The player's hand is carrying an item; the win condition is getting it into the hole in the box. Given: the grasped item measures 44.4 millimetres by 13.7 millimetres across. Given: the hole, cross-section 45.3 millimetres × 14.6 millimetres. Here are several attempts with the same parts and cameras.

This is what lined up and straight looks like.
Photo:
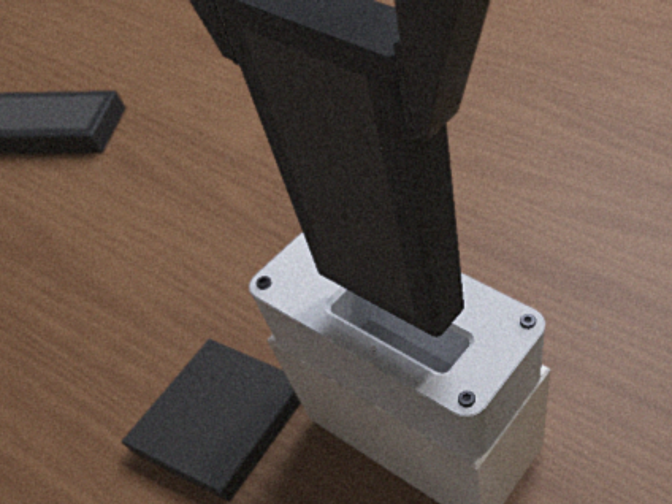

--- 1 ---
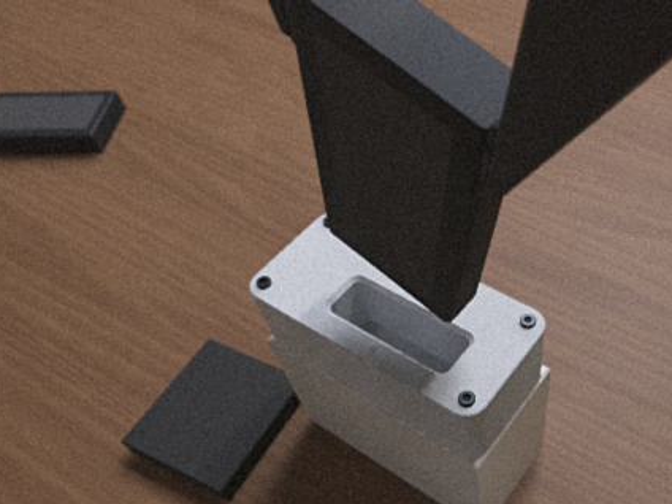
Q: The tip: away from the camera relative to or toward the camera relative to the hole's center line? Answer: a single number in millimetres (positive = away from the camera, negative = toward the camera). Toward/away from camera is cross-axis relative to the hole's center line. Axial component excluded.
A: 5

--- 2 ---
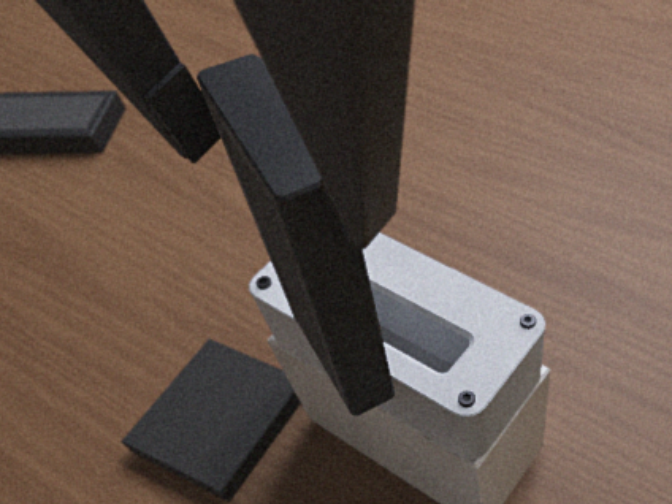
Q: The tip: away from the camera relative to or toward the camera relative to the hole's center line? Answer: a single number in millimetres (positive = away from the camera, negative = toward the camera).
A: -5

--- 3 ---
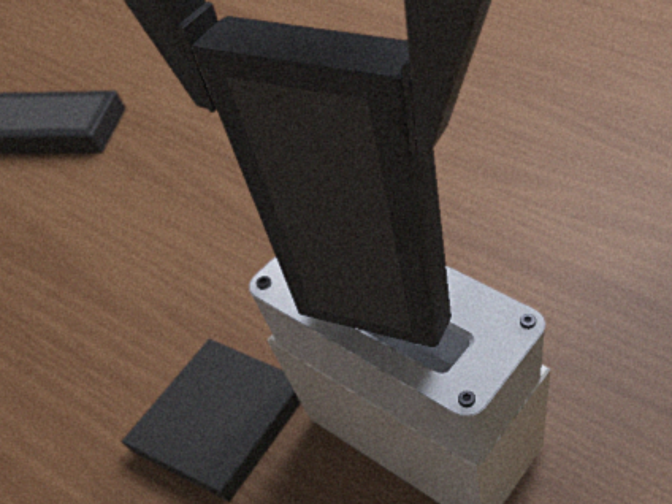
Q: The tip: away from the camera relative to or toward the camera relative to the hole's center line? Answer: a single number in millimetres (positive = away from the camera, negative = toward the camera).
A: -1

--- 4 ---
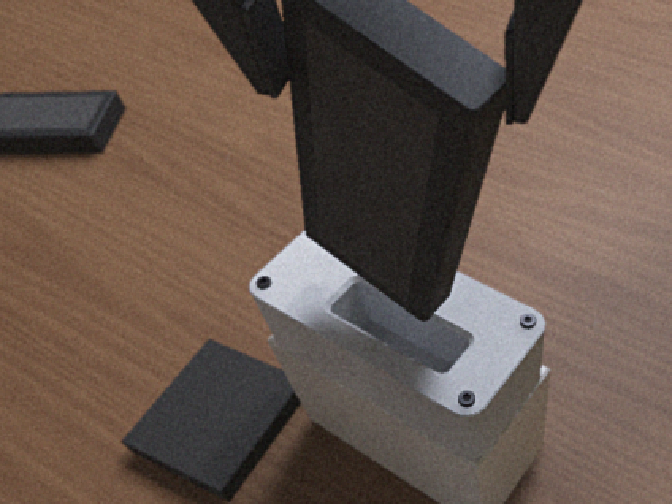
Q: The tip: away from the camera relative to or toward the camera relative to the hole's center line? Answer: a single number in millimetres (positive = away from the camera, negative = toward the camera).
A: 9

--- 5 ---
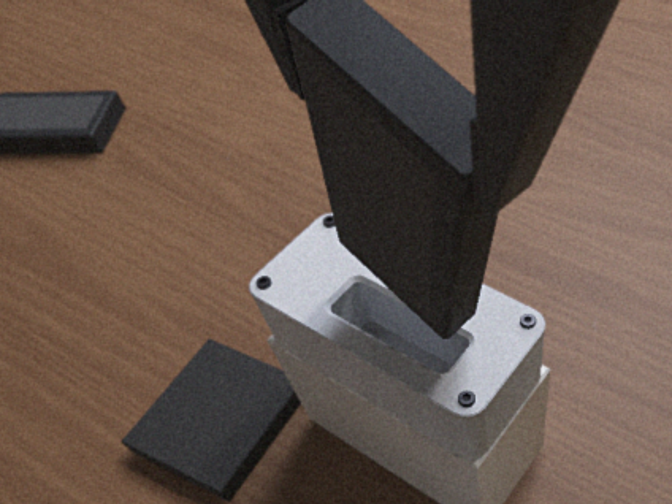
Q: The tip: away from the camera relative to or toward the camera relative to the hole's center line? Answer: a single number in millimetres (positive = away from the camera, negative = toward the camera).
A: 4

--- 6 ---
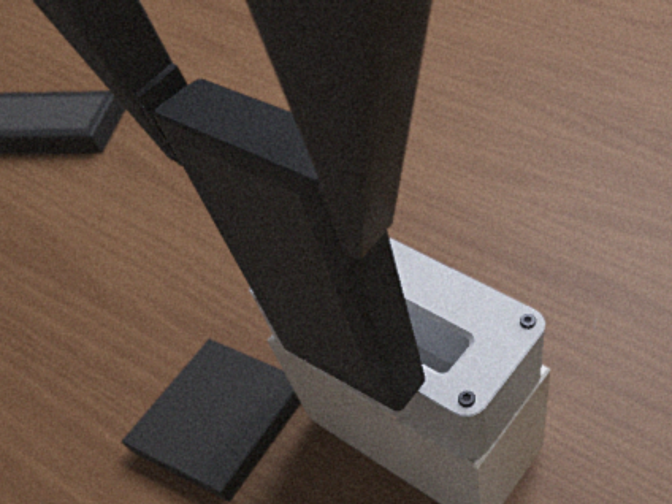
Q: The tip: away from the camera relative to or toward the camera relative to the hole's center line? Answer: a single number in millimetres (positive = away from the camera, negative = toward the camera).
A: -11

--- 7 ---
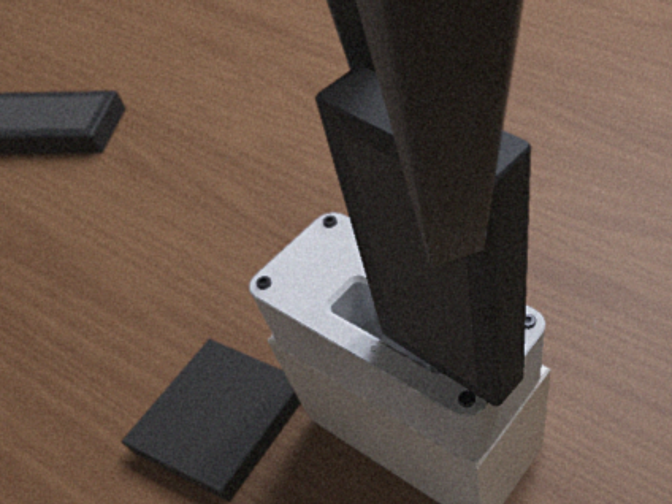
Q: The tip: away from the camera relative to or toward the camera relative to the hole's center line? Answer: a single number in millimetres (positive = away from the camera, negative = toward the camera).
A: -15
